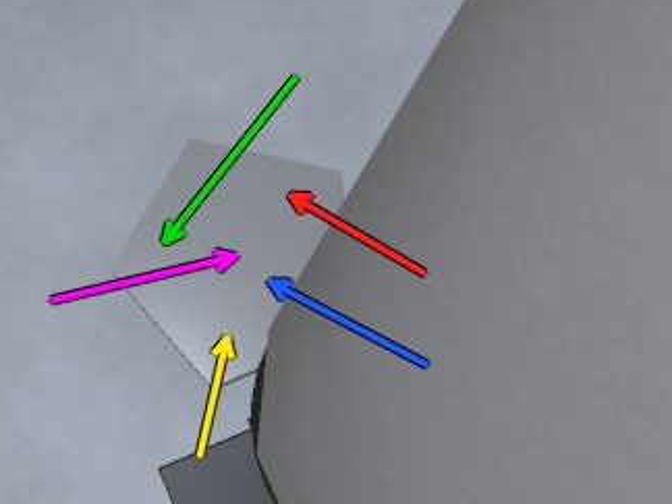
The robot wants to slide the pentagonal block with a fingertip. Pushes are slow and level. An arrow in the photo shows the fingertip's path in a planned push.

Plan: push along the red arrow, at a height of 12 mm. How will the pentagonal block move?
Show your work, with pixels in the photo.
The push goes from (423, 272) to (291, 195).
In the photo, it goes mostly left.
The center of mass is at (241, 262).
The push's line passes above the center of mass.
Pushing left, above the center of mass, turns it counterclockwise.
Answer: It slides, and turns counterclockwise by about 30° (seen from above).
